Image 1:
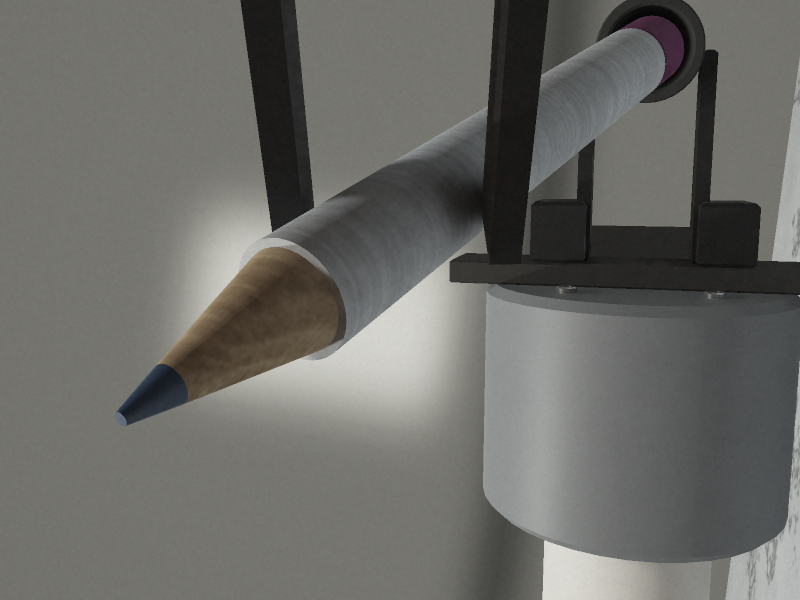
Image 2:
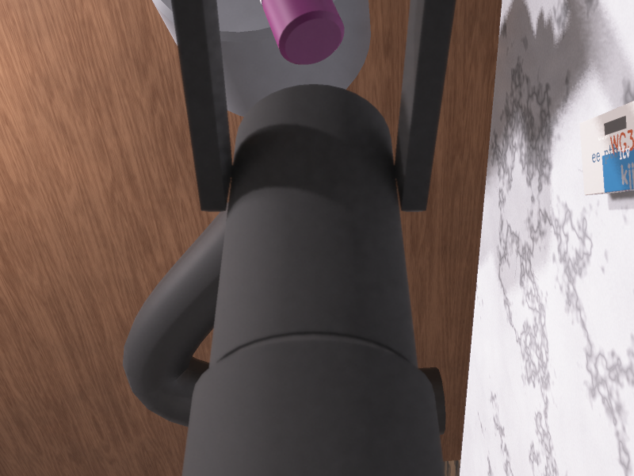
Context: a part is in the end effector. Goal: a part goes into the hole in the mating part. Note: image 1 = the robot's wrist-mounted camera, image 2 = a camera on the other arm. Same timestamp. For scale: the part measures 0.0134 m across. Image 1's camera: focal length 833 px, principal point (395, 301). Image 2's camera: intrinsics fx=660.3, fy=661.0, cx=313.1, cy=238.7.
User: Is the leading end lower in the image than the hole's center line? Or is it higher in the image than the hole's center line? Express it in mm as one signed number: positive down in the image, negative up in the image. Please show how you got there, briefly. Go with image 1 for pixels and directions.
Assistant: Leading end at (652, 48), hole at (649, 48)
Gap along the axis ≈ 30.7 mm
Pushed straight in, it lands at (649, 47)
Its miss has a component of 0.8 px up in the image
Scale that way ≈ 4.41 px/mm
Offset = 0.8 / 4.41 = 0.2 mm
So: -0.2

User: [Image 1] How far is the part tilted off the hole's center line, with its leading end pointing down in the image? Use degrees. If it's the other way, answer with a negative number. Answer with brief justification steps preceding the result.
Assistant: Leading end at (652, 48)
50 mm back along its center line: (558, 114)
If it were straight, that would be at (658, 51)
The difference has a component of 64.7 px down in the image
At about 6.71 px/mm, that's 64.7 / 6.71 = 9.6 mm
Its rear end leans asin(9.6 / 50) = 11° that way, so its leading end points up in the image
So: -11

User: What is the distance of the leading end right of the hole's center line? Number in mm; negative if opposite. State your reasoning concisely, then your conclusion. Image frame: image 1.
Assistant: Leading end at (652, 48), hole at (649, 48)
Gap along the axis ≈ 30.7 mm
Pushed straight in, it lands at (649, 47)
Its miss has a component of 0.2 px left
Scale that way ≈ 4.38 px/mm
Offset = 0.2 / 4.38 = 0.0 mm
So: 0.0

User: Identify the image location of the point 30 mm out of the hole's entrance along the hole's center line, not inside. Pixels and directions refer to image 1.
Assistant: (652, 49)

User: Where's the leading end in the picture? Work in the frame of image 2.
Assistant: (313, 42)

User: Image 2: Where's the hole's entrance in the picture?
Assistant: (313, 146)

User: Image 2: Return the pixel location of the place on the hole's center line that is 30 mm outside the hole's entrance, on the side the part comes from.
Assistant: (313, 43)

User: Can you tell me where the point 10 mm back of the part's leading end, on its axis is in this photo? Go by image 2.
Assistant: (298, 8)

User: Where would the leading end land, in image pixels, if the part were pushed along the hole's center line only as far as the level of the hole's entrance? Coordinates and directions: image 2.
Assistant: (313, 147)

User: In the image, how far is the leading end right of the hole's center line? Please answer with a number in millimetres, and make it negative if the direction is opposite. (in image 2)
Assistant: 0.0
